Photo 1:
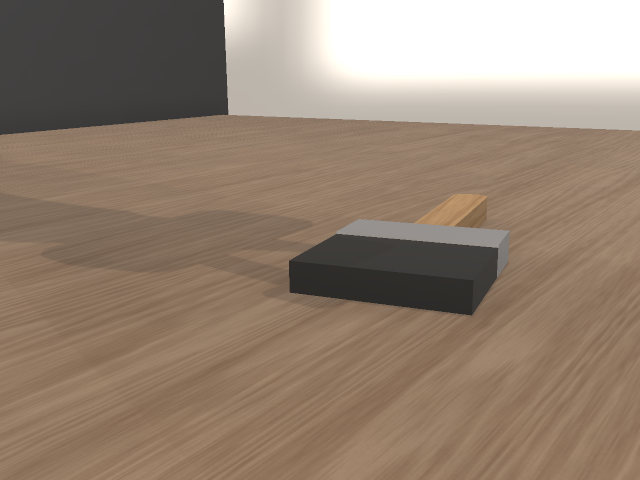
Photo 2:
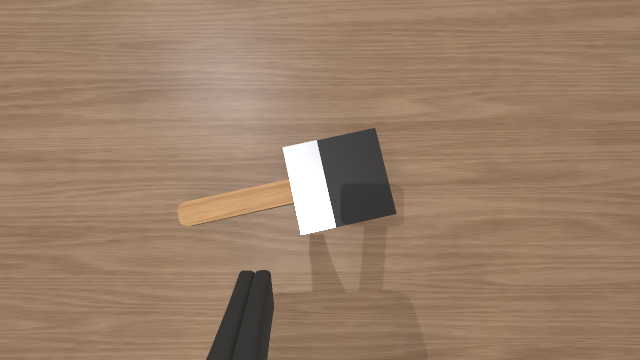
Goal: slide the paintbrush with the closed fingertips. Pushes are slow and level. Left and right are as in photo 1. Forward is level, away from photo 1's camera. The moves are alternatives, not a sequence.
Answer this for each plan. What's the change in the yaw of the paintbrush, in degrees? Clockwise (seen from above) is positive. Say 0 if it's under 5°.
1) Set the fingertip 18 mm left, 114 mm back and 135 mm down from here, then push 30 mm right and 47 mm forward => 0
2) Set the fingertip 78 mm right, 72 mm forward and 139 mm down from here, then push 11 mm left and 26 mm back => 0
